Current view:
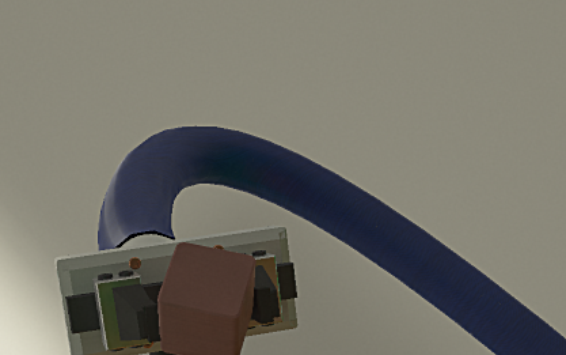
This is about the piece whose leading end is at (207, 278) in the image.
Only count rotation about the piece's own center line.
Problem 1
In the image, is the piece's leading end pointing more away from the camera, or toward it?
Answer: toward
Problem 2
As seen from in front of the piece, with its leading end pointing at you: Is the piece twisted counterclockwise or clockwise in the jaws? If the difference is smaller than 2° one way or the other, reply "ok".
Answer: clockwise
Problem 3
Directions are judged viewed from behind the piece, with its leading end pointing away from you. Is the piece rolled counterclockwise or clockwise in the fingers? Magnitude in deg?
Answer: counterclockwise, 27°
